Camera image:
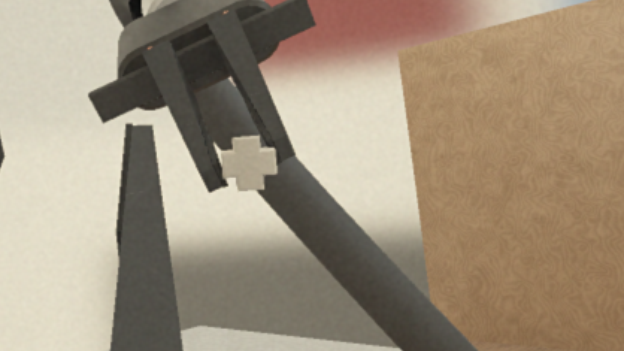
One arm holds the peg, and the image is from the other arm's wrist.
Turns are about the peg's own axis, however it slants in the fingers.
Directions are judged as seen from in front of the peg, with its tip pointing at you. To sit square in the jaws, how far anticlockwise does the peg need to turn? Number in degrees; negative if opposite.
+19

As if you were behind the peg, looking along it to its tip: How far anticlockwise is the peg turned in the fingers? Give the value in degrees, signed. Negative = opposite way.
+19

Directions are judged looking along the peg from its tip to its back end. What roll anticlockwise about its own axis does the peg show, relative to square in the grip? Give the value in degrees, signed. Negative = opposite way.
-19

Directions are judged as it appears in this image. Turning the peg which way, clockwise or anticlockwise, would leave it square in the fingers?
Anticlockwise
